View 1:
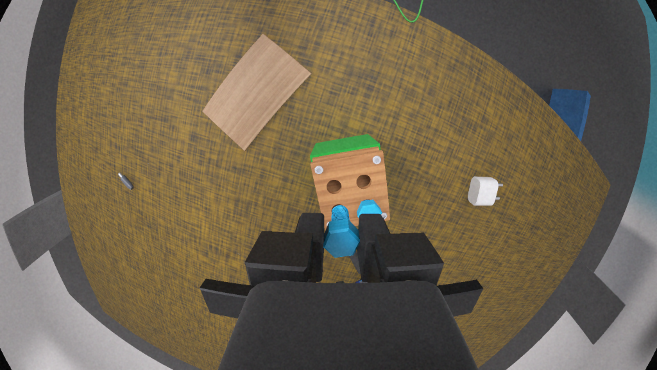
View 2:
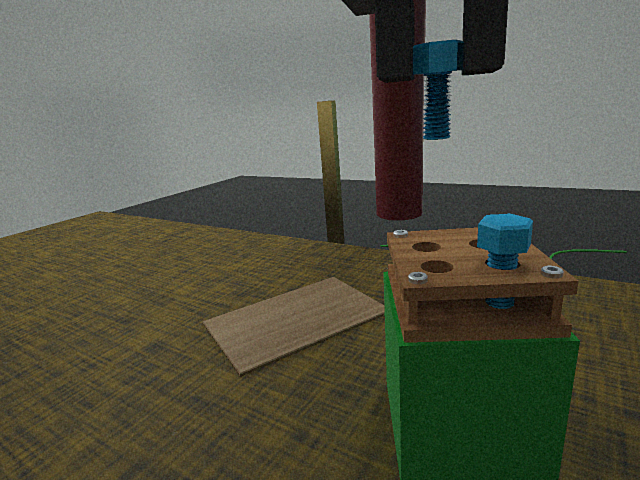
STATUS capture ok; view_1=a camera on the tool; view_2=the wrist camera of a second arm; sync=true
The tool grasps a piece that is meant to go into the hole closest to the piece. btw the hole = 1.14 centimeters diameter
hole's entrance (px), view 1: (334, 186)
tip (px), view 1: (340, 212)
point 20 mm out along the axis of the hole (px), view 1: (334, 197)
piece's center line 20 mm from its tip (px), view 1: (340, 231)
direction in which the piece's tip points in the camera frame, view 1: [0.02, -0.36, 0.93]
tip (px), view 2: (436, 138)
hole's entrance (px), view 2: (426, 246)
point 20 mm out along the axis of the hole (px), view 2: (426, 198)
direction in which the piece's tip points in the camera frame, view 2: [0.09, 0.93, 0.35]
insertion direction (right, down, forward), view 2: [0.08, 0.94, 0.33]
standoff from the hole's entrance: 43 mm
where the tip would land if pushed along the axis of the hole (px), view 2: (434, 247)
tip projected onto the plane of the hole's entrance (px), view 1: (338, 187)
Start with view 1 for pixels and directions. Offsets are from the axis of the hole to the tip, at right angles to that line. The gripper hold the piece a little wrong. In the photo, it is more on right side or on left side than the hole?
Right side
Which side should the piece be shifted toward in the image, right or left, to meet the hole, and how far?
Left, 3 mm
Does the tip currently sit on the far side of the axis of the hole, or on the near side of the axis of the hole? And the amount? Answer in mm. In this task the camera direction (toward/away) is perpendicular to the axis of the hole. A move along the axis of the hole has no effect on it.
0 mm
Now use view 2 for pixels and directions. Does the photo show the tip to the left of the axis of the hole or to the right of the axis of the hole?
right
